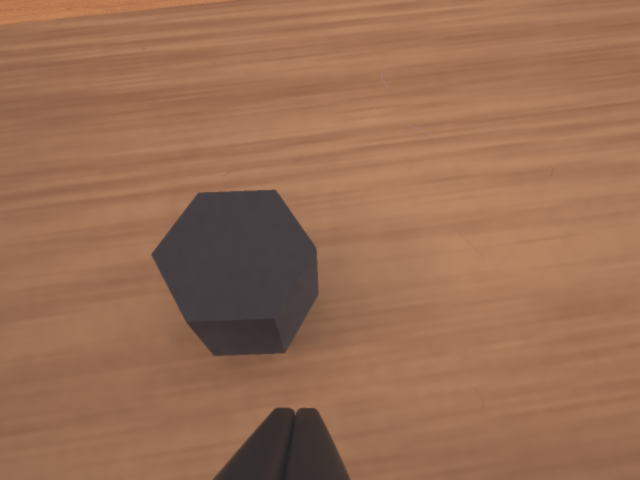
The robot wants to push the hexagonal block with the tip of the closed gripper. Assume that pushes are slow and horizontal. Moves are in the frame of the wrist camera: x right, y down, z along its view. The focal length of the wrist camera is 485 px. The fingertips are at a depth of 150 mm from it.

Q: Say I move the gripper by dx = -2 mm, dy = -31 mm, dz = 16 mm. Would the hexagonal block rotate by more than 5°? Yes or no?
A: Yes

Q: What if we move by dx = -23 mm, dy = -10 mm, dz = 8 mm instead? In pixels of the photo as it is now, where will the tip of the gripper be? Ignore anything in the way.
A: (227, 380)

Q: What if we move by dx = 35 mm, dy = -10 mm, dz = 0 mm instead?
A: (408, 386)
